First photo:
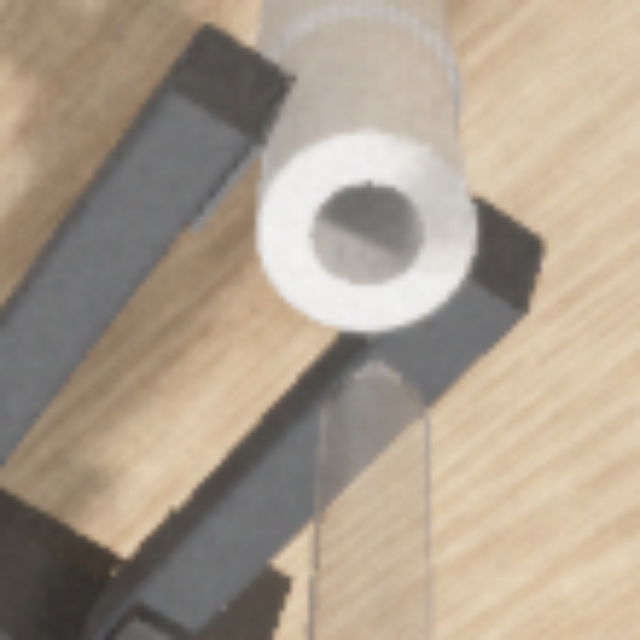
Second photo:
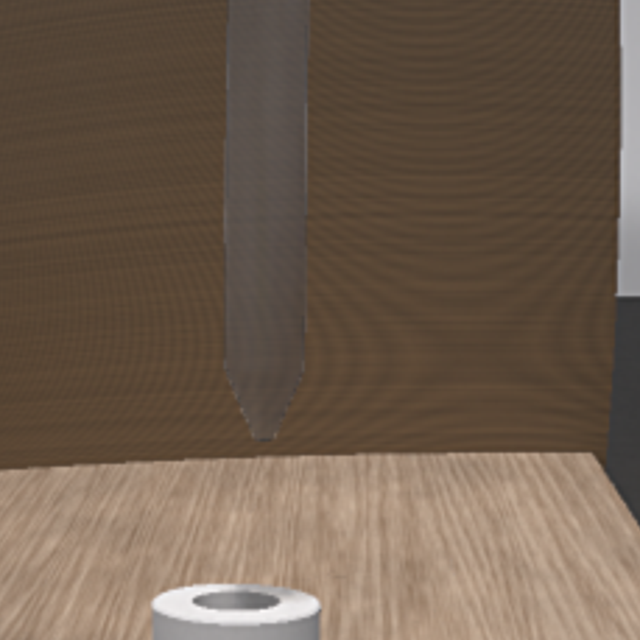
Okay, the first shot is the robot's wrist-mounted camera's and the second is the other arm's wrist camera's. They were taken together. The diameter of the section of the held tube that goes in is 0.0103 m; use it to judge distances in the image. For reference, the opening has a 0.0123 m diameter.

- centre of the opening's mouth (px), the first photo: (367,234)
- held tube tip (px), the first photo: (376,374)
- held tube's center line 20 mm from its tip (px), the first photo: (373,483)
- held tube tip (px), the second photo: (264,439)
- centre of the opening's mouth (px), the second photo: (236,600)
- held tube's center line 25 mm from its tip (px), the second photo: (265,247)
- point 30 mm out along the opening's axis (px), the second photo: (239,381)
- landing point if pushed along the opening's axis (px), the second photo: (260,608)
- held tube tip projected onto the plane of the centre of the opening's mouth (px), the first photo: (369,279)
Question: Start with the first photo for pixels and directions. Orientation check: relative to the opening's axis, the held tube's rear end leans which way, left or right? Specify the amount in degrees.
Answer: left, 3°
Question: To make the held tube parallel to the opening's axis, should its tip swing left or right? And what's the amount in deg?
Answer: left, 3°
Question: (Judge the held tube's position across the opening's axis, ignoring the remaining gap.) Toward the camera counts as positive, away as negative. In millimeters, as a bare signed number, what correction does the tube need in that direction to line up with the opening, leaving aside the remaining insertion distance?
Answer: 5.3
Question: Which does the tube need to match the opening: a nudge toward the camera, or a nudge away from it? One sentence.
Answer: It needs a nudge toward the camera.
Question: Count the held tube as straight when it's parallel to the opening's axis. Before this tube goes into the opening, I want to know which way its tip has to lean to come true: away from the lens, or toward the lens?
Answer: Away from the lens
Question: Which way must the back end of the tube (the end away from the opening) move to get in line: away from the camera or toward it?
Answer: Toward it
